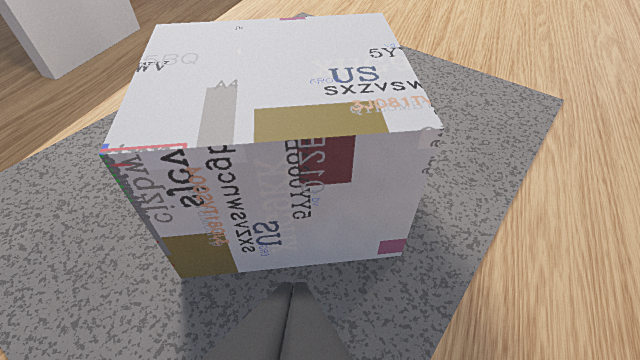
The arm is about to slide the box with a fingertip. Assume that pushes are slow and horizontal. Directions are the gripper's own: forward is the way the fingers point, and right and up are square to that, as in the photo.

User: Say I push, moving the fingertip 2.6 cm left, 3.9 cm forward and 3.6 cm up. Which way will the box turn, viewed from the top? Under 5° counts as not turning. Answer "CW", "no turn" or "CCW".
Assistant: CW
